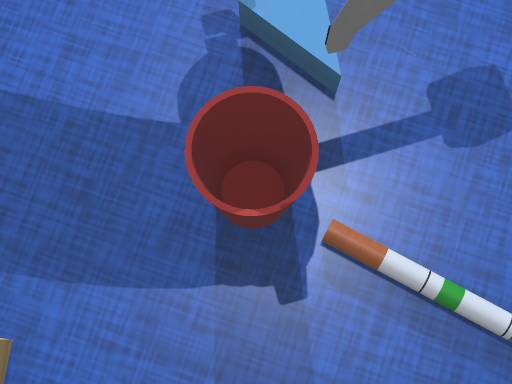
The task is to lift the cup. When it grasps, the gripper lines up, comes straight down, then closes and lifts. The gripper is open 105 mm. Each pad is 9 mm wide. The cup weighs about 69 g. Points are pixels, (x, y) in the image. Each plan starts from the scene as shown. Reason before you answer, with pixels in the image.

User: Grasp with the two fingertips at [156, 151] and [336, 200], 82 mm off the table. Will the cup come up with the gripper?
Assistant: Way in: clear.
The fingers overlap it by 31 mm from their tips.
Width at the pads: 66 mm
Once gripped, the pads press on it about 5° from head-on.
Weight: about 69 g
Center of mass: [252, 174], 8 mm horizontally from the middle of where it's gripped
The pads can hold that.
Answer: Yes.

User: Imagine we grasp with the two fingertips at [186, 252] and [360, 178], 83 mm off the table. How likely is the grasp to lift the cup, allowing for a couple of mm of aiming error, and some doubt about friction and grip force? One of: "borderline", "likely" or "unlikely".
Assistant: Way in: clear.
The fingers overlap it by 31 mm from their tips.
They meet a corner or a slope.
That's too steep for friction to hold.
Answer: unlikely

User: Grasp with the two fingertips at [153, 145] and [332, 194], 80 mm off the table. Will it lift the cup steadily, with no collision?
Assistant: Way in: clear.
The fingers overlap it by 34 mm from their tips.
Width at the pads: 65 mm
Once gripped, the pads press on it about 5° from head-on.
Weight: about 69 g
Center of mass: [252, 174], 4 mm horizontally from the middle of where it's gripped
The pads can hold that.
Answer: Yes.

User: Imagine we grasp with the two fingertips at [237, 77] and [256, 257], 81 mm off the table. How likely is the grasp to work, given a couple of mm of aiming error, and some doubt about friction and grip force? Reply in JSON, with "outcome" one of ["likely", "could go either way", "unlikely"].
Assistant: Way in: clear.
The fingers overlap it by 32 mm from their tips.
Width at the pads: 67 mm
Once gripped, the pads press on it about 5° from head-on.
Weight: about 69 g
Center of mass: [252, 174], 3 mm horizontally from the middle of where it's gripped
The pads can hold that.
Answer: {"outcome": "likely"}

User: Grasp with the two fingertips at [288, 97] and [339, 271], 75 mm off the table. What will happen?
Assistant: Way in: clear.
The fingers overlap it by 39 mm from their tips.
They only catch its edge, so the first finger pushes it aside.
Answer: A finger catches its edge, and pushes it aside.

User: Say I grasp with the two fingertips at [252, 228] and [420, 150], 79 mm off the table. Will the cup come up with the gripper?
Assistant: Way in: a finger hits the cup at [248, 211].
Answer: No.

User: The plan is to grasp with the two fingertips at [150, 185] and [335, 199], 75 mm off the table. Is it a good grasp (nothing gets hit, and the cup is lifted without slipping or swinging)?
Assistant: Way in: clear.
The fingers overlap it by 38 mm from their tips.
Width at the pads: 61 mm
Once gripped, the pads press on it about 15° from head-on.
Weight: about 69 g
Center of mass: [252, 174], 16 mm horizontally from the middle of where it's gripped
The pads can hold that.
Answer: Yes

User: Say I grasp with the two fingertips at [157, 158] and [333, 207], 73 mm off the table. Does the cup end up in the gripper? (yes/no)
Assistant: Way in: clear.
The fingers overlap it by 40 mm from their tips.
Width at the pads: 64 mm
Once gripped, the pads press on it about 10° from head-on.
Weight: about 69 g
Center of mass: [252, 174], 10 mm horizontally from the middle of where it's gripped
The pads can hold that.
Answer: yes
